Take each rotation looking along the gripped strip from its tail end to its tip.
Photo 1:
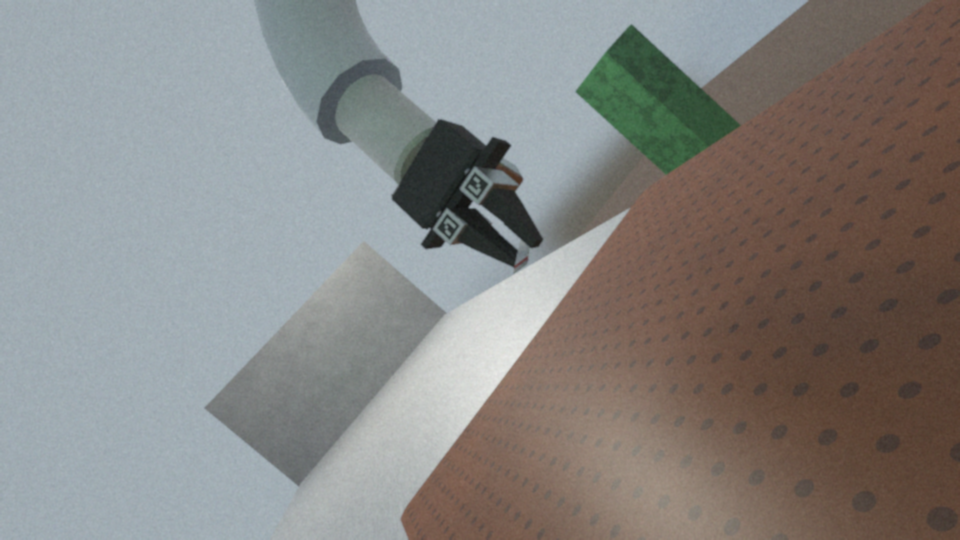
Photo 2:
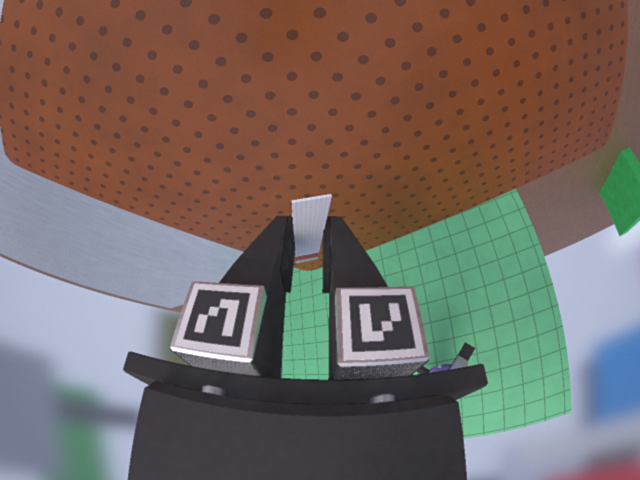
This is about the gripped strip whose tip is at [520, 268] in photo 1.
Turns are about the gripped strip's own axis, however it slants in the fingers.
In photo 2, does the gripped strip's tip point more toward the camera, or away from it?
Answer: away
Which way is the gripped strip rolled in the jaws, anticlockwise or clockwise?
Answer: anticlockwise
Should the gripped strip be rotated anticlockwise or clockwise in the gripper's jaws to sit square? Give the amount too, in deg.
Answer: 14 degrees clockwise
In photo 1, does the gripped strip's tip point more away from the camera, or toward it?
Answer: toward
